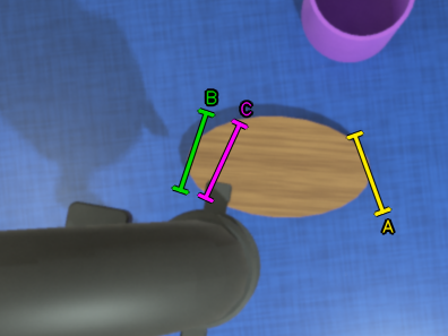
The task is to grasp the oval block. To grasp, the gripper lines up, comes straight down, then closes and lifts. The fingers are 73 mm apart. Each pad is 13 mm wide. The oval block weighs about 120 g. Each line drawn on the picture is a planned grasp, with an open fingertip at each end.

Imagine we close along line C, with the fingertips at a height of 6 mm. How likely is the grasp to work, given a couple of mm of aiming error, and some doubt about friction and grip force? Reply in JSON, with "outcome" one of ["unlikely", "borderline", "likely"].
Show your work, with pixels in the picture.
Open fingertips: [205, 197] and [239, 124]
Way in: a finger hits the oval block at [247, 119].
Answer: {"outcome": "unlikely"}
